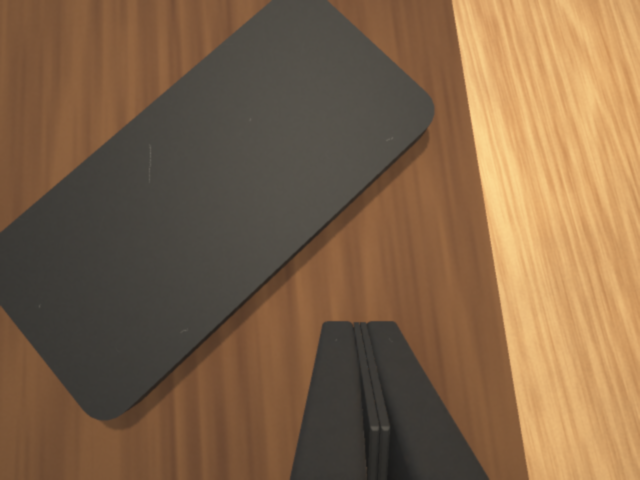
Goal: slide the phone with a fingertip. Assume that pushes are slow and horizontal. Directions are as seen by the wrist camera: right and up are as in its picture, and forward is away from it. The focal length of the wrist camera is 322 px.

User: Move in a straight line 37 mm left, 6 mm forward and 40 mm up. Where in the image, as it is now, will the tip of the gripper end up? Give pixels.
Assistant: (244, 224)

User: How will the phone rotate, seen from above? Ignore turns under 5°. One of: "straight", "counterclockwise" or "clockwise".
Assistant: straight
